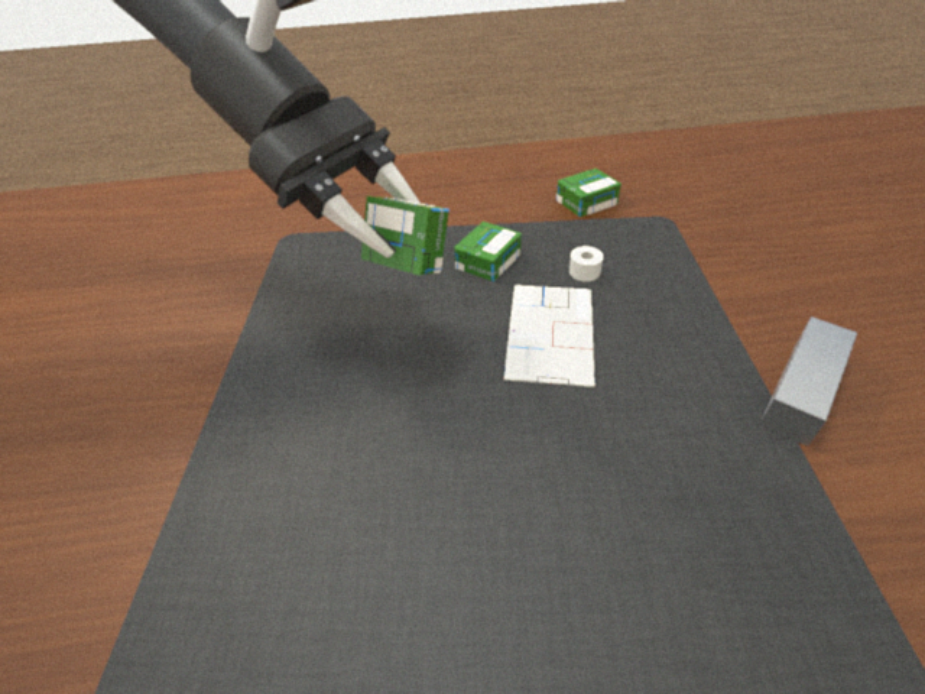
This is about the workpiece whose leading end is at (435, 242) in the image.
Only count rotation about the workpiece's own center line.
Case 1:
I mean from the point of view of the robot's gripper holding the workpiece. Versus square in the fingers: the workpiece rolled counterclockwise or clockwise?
counterclockwise

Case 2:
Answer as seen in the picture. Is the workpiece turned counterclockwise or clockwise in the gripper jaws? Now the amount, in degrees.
28° clockwise

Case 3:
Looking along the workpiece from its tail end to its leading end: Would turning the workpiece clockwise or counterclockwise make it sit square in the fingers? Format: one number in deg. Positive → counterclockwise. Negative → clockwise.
-28
